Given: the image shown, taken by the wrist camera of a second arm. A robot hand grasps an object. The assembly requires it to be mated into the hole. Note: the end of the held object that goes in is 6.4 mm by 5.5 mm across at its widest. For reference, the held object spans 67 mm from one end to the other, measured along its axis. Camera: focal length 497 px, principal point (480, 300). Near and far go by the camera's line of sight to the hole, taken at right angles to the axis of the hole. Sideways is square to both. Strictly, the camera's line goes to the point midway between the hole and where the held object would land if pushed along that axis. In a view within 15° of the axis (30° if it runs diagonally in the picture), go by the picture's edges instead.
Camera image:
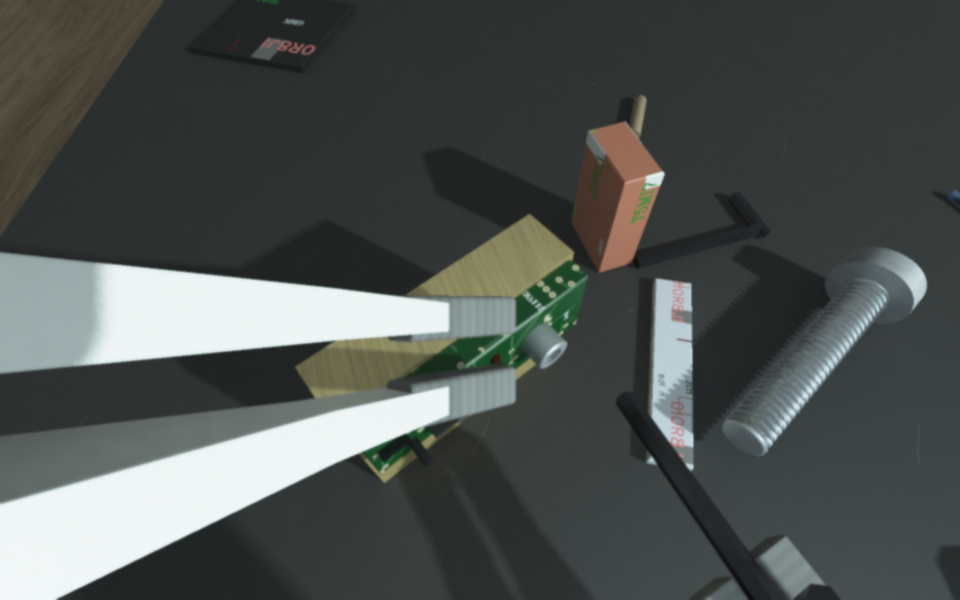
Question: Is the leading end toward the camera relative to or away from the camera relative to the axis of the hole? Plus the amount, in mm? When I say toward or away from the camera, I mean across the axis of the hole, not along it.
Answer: 9.5 mm away

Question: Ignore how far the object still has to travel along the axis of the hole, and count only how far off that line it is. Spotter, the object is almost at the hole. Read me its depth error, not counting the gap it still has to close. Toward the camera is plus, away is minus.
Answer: -9.5 mm

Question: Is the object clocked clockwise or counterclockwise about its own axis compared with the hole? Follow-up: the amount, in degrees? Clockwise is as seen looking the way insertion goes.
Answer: 1 degree clockwise

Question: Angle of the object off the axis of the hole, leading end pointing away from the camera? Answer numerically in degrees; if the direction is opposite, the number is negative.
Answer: 20

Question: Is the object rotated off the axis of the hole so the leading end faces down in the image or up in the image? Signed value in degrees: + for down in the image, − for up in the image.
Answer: -10

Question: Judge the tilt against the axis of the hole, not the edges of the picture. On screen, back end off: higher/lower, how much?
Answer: Lower, 10°
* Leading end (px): (623, 397)
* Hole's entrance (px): (554, 355)
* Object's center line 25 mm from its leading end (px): (675, 470)
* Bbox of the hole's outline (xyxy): [546, 348, 561, 363]
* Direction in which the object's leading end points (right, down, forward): [-0.34, -0.63, 0.70]
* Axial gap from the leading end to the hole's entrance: 21.2 mm
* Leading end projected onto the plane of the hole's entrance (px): (573, 347)
